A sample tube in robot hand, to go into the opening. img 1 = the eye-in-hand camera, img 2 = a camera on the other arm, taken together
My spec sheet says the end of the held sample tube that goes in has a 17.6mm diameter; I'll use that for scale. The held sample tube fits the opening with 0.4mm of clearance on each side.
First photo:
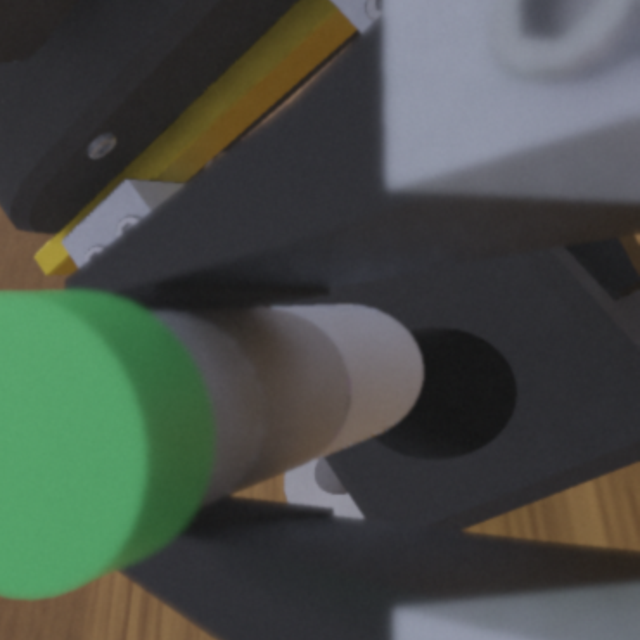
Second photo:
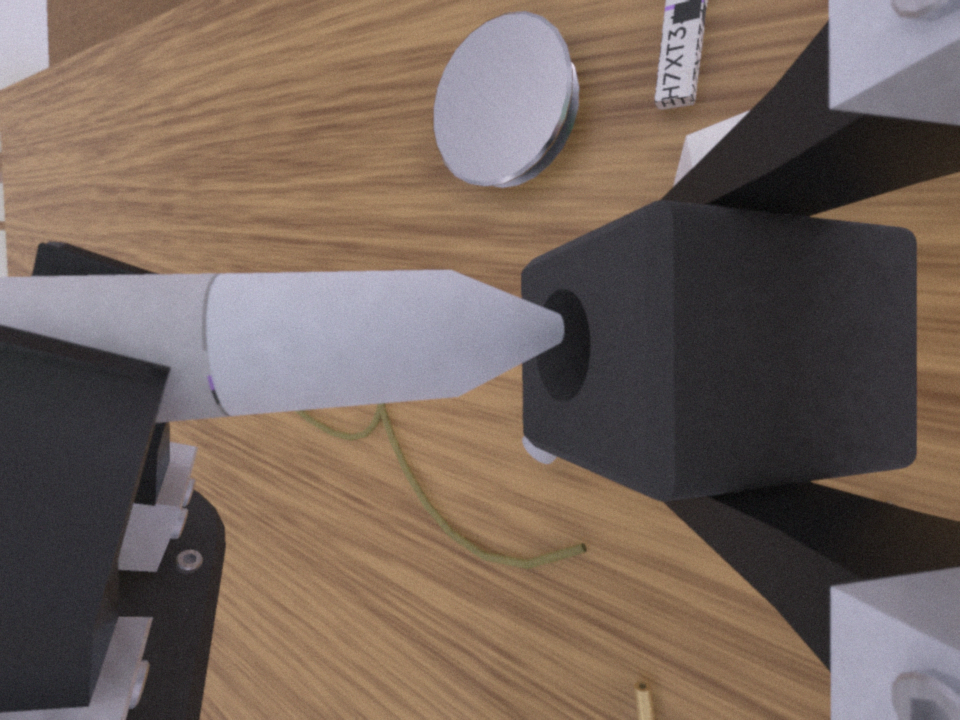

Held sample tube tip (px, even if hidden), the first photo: (374, 366)
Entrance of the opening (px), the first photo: (430, 394)
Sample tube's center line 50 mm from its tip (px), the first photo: (228, 397)
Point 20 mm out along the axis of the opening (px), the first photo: (373, 401)
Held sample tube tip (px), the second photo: (557, 328)
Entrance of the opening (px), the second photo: (560, 345)
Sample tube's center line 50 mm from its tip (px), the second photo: (175, 348)
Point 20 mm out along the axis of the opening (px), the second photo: (440, 346)
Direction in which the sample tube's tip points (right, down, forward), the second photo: [0.97, -0.06, 0.24]
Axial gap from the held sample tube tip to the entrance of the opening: 3.8 mm
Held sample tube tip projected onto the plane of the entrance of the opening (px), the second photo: (580, 328)
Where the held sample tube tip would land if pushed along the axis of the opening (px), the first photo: (384, 365)
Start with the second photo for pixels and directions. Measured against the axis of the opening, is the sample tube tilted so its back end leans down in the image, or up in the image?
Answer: Down
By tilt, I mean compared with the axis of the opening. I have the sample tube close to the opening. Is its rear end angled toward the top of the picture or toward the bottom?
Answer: Bottom
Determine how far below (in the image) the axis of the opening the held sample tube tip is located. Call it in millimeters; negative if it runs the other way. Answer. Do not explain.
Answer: -2.6
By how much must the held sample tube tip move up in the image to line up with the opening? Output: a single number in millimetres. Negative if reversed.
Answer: -2.6
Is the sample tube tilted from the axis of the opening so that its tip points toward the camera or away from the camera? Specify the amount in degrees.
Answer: Toward, 4 deg
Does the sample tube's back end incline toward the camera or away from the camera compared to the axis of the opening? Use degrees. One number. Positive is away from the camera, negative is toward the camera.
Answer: 4
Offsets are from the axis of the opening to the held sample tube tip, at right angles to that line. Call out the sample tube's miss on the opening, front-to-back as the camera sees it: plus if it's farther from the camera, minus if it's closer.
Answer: -6.3 mm
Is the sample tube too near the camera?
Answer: Yes
